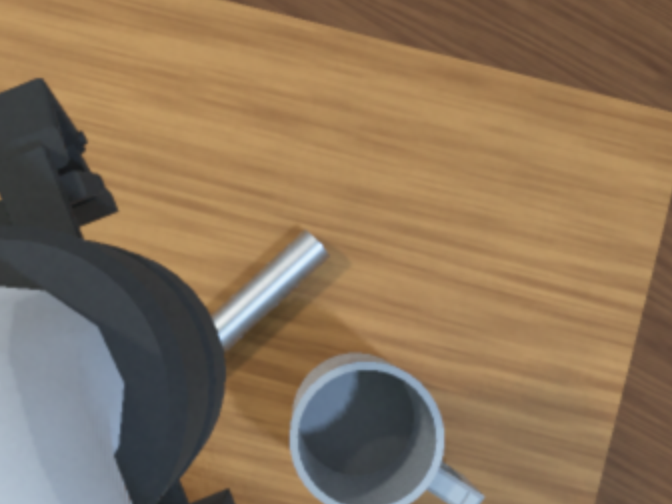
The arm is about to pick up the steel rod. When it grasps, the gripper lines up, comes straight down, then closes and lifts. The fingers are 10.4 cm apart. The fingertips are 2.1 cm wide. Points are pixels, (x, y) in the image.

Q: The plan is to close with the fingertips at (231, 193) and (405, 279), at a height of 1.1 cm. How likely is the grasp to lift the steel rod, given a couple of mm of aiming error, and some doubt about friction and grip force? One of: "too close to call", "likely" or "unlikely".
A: too close to call
